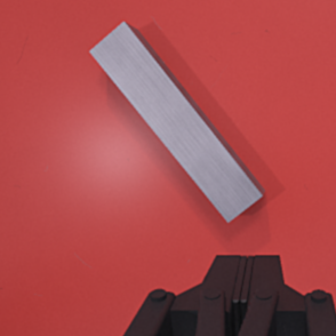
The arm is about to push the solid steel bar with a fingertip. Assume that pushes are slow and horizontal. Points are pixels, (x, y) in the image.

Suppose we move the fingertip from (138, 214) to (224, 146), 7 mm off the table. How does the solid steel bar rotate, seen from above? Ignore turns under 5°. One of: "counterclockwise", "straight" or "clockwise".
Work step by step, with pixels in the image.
In the image, it goes mostly right.
The center of mass is at (182, 124).
The push's line passes below the center of mass.
Pushing right, below the center of mass, turns it counterclockwise.
Answer: counterclockwise
